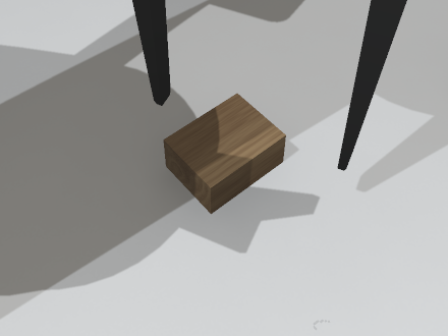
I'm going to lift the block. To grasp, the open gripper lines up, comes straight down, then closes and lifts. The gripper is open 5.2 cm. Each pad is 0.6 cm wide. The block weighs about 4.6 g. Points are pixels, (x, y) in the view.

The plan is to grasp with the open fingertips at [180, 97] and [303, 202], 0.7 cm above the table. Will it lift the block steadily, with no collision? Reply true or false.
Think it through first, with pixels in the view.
Way in: clear.
The fingers overlap it by 0.6 cm from their tips.
Width at the pads: 2.0 cm
Once gripped, the pads press on it head-on.
Weight: about 4.6 g
Center of mass: [224, 151], 0.4 cm horizontally from the middle of where it's gripped
The pads can hold that.
Answer: true
